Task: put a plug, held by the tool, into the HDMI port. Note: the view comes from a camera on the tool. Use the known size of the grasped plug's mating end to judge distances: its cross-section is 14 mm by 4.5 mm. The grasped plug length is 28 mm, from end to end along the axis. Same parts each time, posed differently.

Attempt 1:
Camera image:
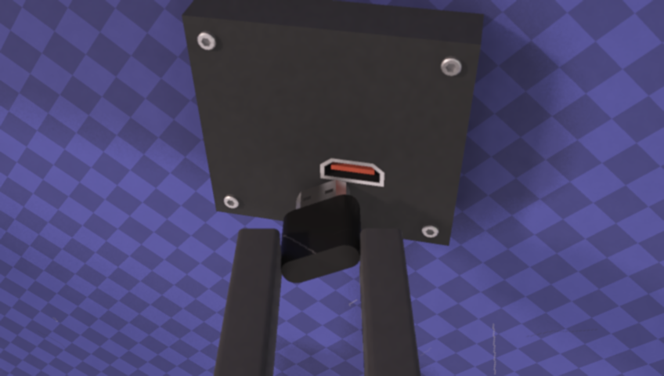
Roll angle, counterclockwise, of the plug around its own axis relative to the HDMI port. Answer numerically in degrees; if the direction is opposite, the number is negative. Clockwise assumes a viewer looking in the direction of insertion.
23
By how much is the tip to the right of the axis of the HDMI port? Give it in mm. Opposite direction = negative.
-5.9
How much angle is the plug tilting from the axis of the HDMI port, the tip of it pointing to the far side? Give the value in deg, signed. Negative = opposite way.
8
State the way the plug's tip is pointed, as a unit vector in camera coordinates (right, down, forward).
[0.00, -0.60, 0.80]

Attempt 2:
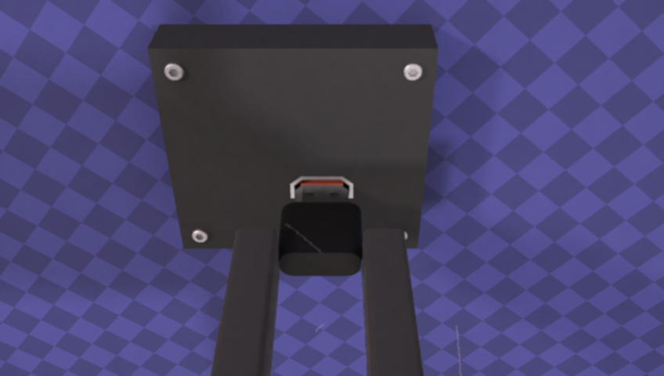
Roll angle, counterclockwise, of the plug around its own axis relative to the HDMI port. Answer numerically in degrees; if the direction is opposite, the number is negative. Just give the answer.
0
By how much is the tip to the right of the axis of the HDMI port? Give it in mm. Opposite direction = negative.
0.0
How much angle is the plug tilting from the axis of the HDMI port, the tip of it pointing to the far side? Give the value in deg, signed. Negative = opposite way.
0
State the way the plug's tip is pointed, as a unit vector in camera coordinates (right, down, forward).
[0.00, -0.60, 0.80]

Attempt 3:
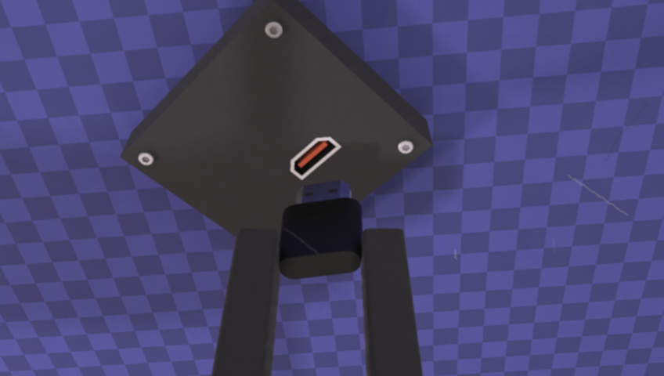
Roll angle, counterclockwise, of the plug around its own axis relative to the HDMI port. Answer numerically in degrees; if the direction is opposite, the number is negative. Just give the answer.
-34
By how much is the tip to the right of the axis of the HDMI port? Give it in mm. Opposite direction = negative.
3.2
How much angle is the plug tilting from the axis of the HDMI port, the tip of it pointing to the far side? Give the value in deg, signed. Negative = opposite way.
-2
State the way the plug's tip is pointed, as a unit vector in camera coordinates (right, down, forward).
[0.02, -0.63, 0.78]

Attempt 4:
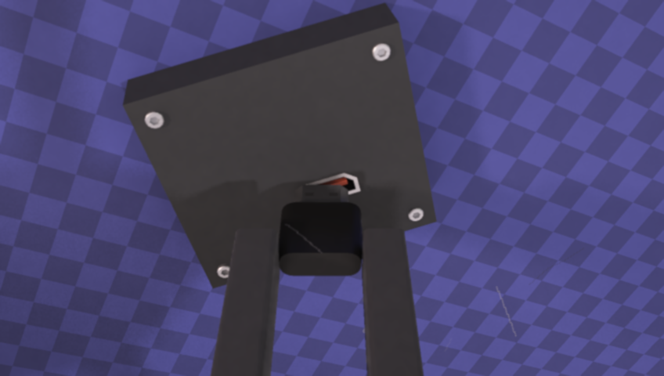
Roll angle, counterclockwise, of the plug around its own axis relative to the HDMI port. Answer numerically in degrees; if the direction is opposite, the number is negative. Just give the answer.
-14
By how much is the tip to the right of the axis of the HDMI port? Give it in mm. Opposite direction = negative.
-1.6
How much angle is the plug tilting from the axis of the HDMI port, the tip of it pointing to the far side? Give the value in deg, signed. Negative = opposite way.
0
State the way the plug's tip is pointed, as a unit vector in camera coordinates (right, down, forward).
[0.00, -0.60, 0.80]

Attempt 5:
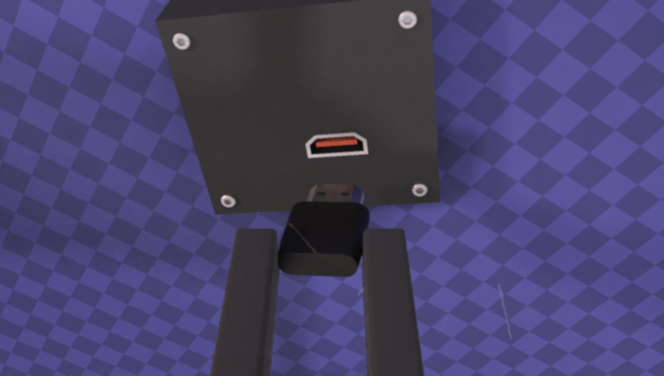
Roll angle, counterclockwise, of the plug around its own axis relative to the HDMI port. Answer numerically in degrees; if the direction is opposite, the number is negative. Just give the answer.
-1
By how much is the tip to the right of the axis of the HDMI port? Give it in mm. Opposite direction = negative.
1.7
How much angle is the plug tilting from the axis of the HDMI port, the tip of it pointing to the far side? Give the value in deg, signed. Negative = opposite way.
-1
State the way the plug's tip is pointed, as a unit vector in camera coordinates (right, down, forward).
[0.17, -0.61, 0.78]
